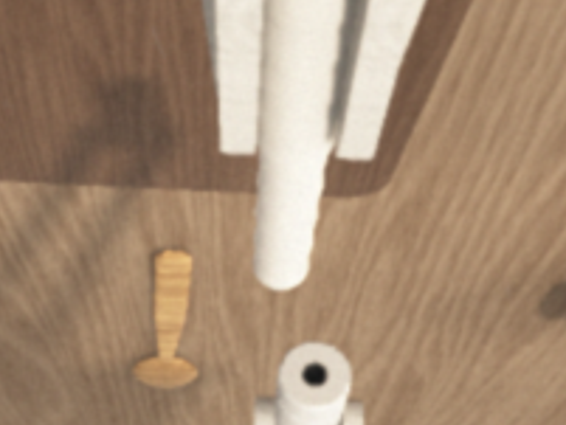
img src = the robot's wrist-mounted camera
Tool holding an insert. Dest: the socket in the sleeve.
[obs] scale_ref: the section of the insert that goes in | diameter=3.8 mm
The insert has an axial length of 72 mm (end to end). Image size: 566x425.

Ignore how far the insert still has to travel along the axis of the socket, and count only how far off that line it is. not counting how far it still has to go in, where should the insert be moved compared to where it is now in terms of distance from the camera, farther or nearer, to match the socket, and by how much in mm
nearer, 2 mm
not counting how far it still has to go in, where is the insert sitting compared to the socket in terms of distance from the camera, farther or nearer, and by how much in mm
farther, 2 mm
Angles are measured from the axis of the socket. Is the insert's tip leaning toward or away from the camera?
It's leaning away from the camera.
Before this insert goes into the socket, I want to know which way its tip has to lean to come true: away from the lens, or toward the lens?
Toward the lens
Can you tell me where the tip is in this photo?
[278, 278]
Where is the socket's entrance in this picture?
[315, 374]
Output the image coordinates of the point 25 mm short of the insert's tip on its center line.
[287, 199]
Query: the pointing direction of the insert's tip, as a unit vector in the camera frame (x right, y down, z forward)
[-0.03, 0.25, 0.97]
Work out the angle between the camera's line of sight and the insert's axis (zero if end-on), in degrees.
22
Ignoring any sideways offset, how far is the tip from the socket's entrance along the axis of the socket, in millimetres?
30 mm
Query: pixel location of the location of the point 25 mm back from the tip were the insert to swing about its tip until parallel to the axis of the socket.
[287, 192]
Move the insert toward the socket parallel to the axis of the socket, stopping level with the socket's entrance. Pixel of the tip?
[271, 353]
